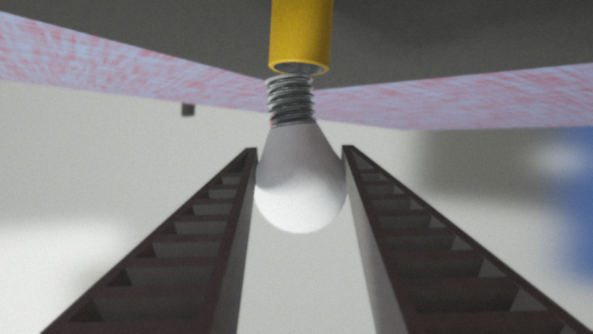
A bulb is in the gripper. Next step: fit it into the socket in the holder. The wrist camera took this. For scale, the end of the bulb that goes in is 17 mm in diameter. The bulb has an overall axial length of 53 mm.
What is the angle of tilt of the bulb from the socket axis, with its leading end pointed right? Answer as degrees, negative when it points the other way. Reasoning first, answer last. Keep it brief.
Leading end at [288, 78]
50 mm back along its center line: [304, 221]
If it were straight, that would be at [279, 221]
The difference has a component of 24.7 px right
At about 2.85 px/mm, that's 24.7 / 2.85 = 8.7 mm
Its rear end leans asin(8.7 / 50) = 10° that way, so its leading end points left
Answer: -10
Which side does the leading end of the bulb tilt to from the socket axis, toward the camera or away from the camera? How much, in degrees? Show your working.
If it were straight, the bulb would be seen about 78° from end-on
It's seen about 77° from end-on
Its rear end leans 78 - 77 = 1° toward the camera, so its leading end points away from the camera
Answer: away, 1 degree
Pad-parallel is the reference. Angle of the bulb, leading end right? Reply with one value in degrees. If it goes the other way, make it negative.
-5
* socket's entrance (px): [298, 68]
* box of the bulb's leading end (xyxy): [265, 72, 310, 83]
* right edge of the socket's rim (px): [324, 70]
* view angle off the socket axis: 76 degrees
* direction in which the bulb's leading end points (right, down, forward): [-0.12, -0.99, -0.02]
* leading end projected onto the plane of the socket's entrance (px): [288, 67]
